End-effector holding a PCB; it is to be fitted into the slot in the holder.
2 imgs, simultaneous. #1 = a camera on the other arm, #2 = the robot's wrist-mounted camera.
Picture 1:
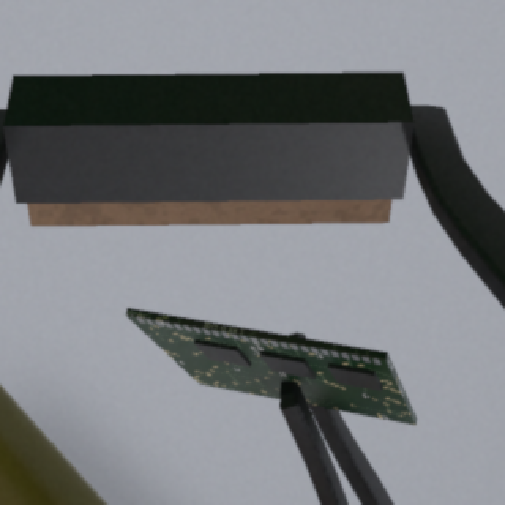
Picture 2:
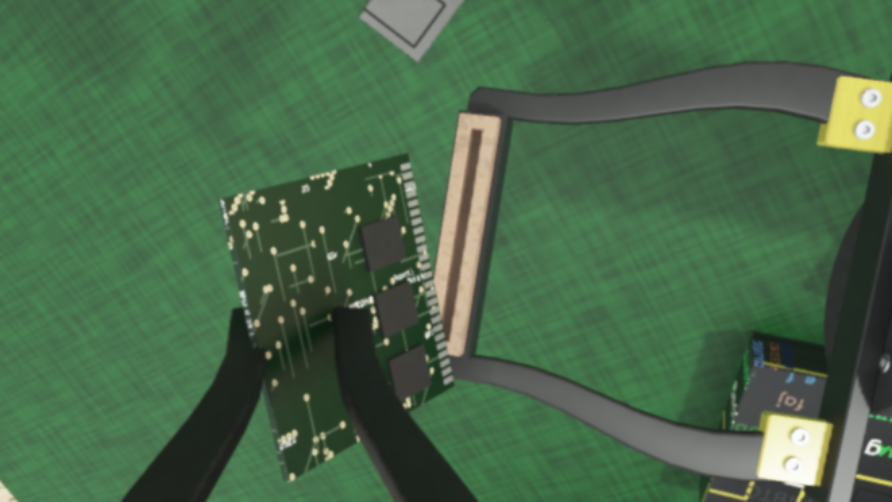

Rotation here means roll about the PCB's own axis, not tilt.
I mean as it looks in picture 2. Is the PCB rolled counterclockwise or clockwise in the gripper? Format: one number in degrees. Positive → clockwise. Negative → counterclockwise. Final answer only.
-17
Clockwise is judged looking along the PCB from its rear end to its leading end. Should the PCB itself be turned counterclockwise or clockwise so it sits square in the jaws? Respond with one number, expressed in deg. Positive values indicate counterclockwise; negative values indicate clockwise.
-17
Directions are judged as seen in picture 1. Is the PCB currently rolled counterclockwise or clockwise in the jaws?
Clockwise
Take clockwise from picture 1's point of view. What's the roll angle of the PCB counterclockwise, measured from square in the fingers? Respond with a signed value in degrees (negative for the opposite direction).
-17
